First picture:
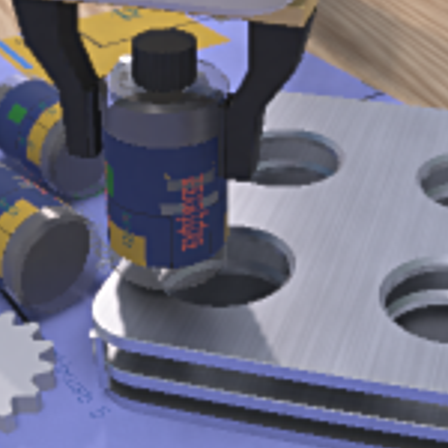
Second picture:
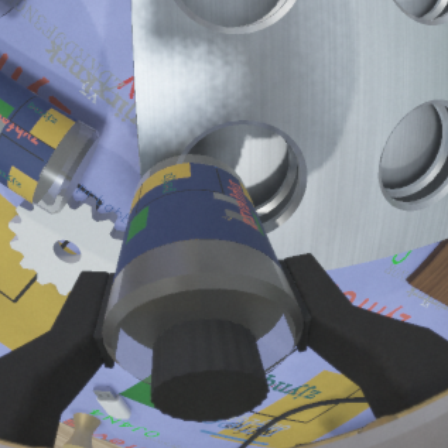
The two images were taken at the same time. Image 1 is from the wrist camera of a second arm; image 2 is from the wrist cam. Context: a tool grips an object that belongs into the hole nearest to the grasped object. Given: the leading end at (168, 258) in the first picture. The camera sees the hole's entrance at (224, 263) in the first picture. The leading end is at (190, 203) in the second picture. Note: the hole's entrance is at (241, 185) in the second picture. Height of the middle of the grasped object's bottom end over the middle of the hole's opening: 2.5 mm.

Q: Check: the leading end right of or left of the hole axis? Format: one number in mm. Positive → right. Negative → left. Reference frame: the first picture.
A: -17.8

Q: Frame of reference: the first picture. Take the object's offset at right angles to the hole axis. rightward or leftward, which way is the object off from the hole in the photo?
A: leftward

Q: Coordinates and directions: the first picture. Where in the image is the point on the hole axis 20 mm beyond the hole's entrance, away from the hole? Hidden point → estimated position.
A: (221, 210)

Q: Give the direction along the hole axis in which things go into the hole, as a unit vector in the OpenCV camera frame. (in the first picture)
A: [0.01, 0.84, 0.55]

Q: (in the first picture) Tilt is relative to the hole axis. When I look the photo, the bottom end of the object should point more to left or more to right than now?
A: right

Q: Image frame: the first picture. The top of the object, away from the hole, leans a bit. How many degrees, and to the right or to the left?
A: 3° to the right

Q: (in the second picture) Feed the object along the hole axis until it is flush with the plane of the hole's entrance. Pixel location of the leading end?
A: (190, 200)

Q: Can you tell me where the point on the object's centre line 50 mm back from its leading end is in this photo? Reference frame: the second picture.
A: (200, 304)

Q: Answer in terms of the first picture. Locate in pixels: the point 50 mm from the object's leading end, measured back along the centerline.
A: (165, 120)

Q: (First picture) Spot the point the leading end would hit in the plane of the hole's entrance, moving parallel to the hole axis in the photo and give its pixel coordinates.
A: (169, 264)

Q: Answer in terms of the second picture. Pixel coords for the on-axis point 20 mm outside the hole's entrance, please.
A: (249, 213)

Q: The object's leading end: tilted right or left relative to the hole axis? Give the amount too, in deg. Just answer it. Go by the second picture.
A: left, 3°

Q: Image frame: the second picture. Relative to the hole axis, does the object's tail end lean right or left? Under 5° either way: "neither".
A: neither
